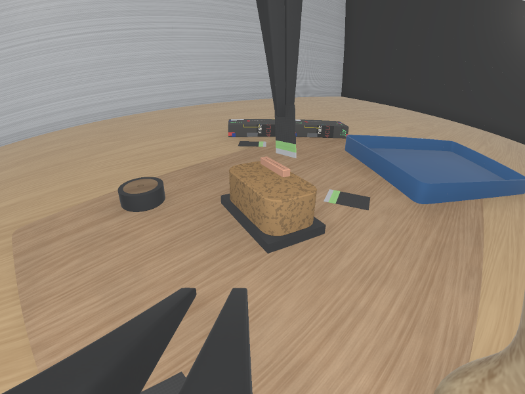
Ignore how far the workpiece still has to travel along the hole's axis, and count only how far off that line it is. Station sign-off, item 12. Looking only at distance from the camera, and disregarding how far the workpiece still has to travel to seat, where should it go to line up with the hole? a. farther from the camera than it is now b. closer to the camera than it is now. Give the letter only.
b
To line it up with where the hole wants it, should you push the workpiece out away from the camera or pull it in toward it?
Pull in
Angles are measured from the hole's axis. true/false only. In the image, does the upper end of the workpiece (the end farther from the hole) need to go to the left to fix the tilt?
false
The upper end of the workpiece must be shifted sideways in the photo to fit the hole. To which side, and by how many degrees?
Right, 4°
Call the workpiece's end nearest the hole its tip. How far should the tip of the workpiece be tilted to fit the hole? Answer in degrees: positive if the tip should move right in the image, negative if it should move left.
-4°
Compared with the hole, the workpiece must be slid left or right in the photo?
Left
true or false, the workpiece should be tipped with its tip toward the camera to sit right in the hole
false
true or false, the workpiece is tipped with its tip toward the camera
true
